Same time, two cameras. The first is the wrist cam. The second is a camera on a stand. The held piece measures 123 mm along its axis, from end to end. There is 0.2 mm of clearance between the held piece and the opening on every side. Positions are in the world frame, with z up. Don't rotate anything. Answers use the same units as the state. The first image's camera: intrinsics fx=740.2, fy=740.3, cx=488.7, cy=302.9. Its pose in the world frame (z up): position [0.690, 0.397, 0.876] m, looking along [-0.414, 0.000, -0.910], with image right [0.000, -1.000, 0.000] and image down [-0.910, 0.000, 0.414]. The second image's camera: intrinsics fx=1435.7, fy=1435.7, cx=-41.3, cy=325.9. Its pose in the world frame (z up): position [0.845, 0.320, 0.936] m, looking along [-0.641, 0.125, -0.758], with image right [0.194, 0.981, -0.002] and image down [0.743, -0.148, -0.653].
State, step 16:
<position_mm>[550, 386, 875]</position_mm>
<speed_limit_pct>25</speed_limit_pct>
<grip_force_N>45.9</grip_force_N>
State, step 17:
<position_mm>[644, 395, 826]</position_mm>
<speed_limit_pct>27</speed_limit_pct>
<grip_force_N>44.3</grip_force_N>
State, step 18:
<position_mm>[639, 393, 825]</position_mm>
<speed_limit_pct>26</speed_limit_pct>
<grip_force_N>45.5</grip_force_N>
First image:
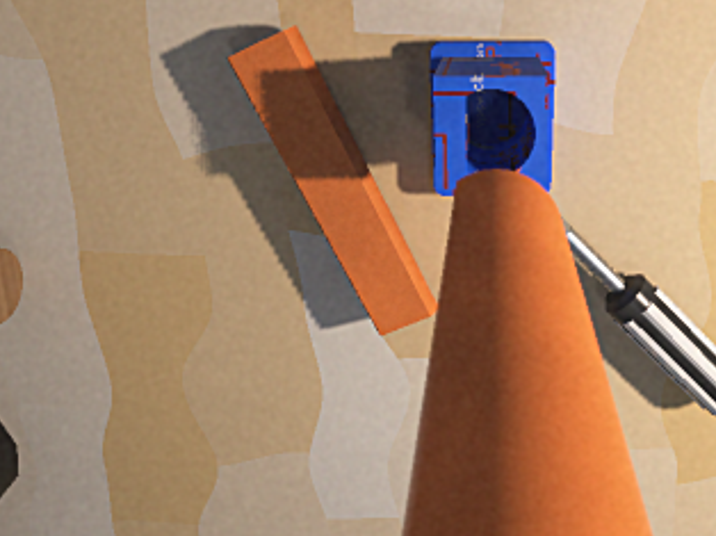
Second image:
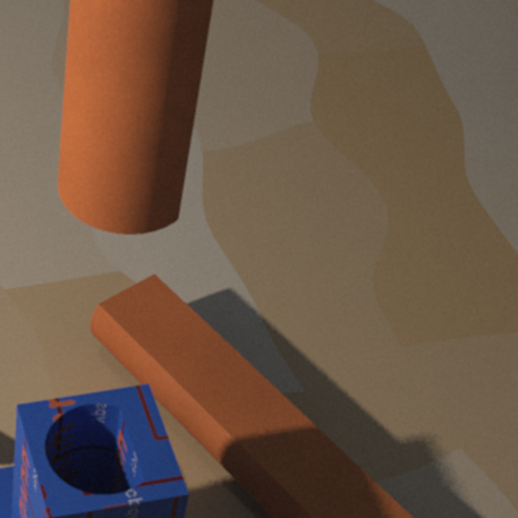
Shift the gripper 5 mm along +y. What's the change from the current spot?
[0, 5, 0]
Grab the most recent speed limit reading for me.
26%
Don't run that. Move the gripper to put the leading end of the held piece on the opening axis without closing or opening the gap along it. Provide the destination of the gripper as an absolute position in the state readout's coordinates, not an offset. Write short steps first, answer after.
Now at [639, 393, 825]
Move by [3, 1, 0]
x: 639 + 3 = 642
y: 393 + 1 = 394
z: 825 + 0 = 825
Answer: [642, 394, 825]
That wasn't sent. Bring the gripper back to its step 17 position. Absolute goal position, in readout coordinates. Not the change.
[644, 395, 826]
